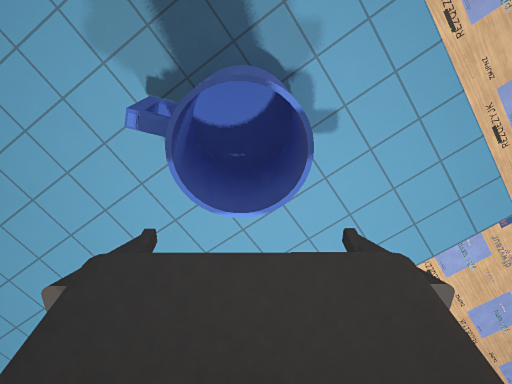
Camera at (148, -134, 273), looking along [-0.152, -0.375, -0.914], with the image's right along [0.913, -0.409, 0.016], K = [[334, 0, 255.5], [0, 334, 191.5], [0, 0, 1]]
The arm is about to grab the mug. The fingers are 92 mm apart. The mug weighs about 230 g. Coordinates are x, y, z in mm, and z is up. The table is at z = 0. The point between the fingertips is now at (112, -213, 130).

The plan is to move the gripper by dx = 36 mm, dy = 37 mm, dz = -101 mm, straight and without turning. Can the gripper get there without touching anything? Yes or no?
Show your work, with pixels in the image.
Path of the gripper's tip: (250, 235) to (274, 103)
Height above the table: 130 mm to 29 mm
After 54 mm, a finger hits the mug at (175, 167).
Answer: No

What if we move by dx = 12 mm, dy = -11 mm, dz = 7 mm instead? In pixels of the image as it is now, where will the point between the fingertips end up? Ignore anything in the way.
(283, 251)

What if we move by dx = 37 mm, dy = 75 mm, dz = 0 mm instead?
(256, 53)
